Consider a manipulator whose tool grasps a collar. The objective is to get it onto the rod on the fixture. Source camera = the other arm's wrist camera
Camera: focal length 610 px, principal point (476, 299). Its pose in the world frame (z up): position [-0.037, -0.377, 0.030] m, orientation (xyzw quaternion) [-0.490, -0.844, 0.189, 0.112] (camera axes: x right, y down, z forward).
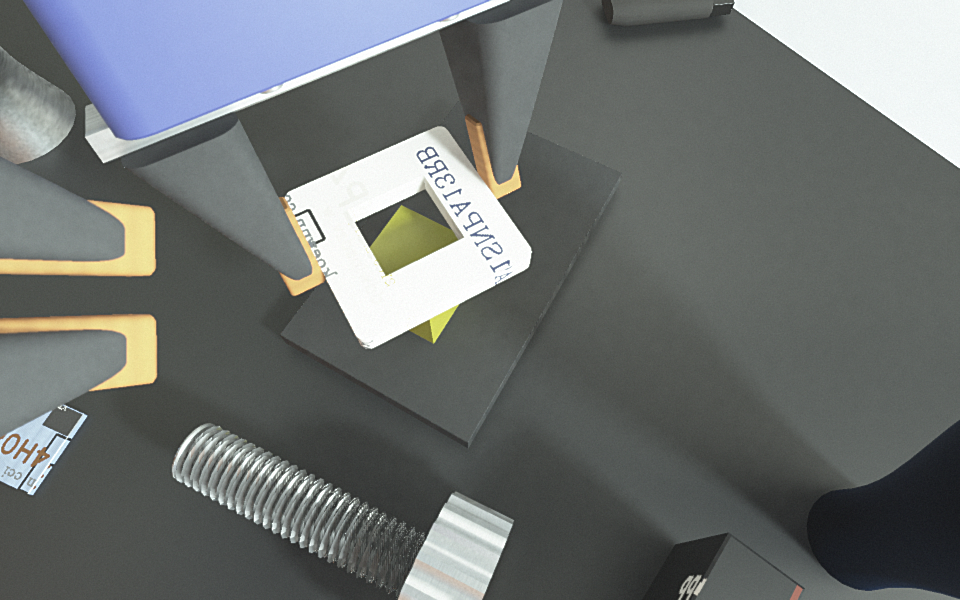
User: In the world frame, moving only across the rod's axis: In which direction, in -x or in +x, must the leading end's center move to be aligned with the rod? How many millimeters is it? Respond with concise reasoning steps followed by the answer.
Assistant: Move right ≈ 0.7 mm, along [-0.66, 0.75, 0.00]
Move away from the camera ≈ -0.8 mm, along [-0.75, -0.66, 0.00]
x: 0.7 × -0.66 + -0.8 × -0.75 = 0.1 mm
Answer: 0.1 mm +x
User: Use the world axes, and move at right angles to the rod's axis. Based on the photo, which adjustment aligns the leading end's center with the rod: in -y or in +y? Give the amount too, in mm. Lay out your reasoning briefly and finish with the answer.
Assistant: Move right ≈ 0.7 mm, along [-0.66, 0.75, 0.00]
Move away from the camera ≈ -0.8 mm, along [-0.75, -0.66, 0.00]
y: 0.7 × 0.75 + -0.8 × -0.66 = 1.1 mm
Answer: 1.1 mm +y
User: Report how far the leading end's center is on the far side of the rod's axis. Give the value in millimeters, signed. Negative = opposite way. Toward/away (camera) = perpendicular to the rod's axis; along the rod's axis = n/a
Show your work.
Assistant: Leading end at (407, 236), rod at (413, 250)
Gap along the axis ≈ 6.1 mm
Pushed straight on, it lands at (410, 248)
Its miss has a component of 2.5 px away from the camera
Scale that way ≈ 3.33 px/mm
Offset = 2.5 / 3.33 = 0.8 mm
Answer: 0.8
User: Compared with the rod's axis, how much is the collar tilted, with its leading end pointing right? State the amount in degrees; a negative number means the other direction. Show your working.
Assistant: Leading end at (407, 236)
10 mm back along its center line: (403, 214)
If it were straight, that would be at (403, 214)
The difference has a component of 0.0 px left
At about 4.26 px/mm, that's 0.0 / 4.26 = 0.0 mm
Its tail end leans asin(0.0 / 10) = 0° that way
Answer: 0
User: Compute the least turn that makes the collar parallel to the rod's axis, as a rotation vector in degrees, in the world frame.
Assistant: [0, 0, 0]
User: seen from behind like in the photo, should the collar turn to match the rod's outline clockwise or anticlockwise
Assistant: anticlockwise
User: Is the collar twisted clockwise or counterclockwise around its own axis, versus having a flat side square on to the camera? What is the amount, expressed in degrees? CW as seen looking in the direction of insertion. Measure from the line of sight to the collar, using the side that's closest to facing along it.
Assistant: 18 degrees counterclockwise
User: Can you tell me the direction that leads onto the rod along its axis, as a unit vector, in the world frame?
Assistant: [0.00, 0.00, -1.00]
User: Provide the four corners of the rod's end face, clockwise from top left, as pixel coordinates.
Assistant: (401, 205), (467, 237), (426, 299), (357, 263)
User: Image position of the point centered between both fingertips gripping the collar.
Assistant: (407, 233)
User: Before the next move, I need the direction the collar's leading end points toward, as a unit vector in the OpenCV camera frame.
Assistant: [0.00, 0.43, 0.90]
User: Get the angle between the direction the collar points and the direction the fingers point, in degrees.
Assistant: 24
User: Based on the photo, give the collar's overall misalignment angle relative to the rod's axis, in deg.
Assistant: 0
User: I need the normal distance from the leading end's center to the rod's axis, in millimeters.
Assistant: 1.0
